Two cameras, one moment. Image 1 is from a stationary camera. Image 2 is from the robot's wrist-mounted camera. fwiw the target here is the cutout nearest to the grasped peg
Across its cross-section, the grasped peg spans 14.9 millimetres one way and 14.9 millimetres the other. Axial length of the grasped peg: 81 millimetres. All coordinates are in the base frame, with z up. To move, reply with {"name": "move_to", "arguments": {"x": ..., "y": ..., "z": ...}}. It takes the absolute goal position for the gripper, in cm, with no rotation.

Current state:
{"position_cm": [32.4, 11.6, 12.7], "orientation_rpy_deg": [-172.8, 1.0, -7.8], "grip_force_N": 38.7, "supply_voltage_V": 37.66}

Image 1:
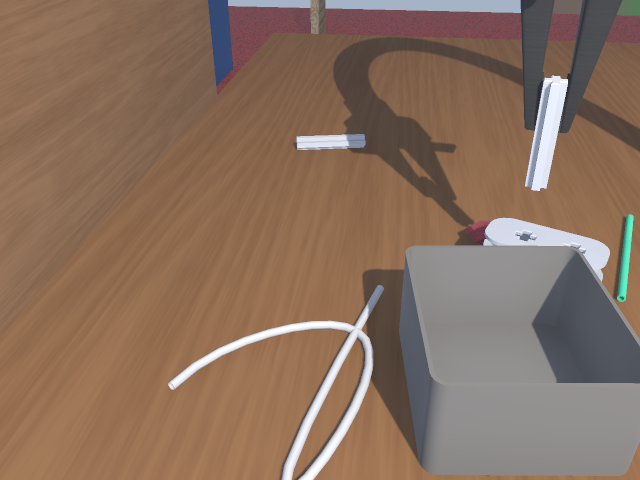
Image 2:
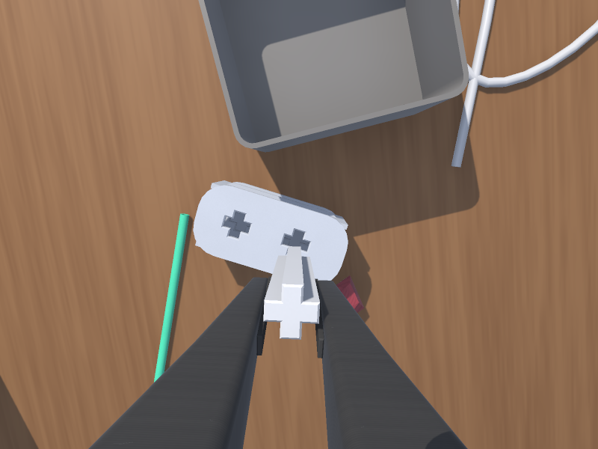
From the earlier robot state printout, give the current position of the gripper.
[32.4, 11.6, 12.7]
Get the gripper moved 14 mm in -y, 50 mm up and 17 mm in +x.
{"name": "move_to", "arguments": {"x": 34.1, "y": 10.2, "z": 17.7}}
